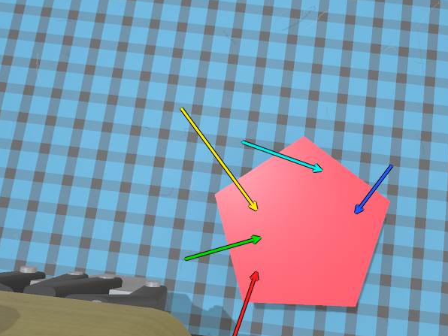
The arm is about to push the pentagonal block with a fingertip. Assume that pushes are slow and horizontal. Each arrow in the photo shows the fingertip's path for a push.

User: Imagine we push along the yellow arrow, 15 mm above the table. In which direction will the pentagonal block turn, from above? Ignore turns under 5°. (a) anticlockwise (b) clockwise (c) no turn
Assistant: a
